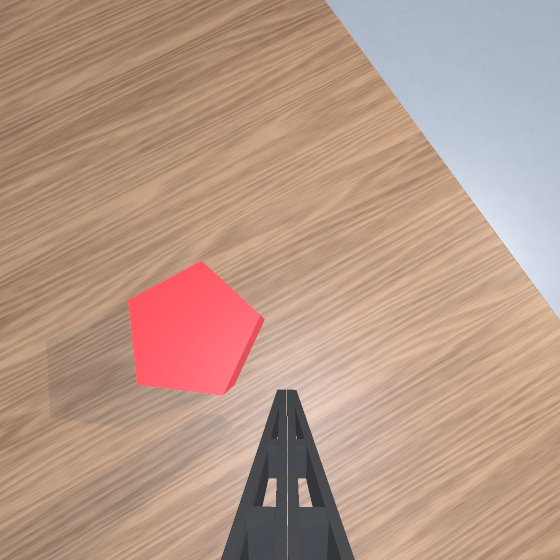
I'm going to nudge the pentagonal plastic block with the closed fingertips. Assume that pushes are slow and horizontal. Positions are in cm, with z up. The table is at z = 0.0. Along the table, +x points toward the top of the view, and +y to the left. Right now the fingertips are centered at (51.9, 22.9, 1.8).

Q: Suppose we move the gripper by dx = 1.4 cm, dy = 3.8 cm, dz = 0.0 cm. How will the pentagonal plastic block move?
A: It slides, and turns clockwise by about 25° (seen from above).
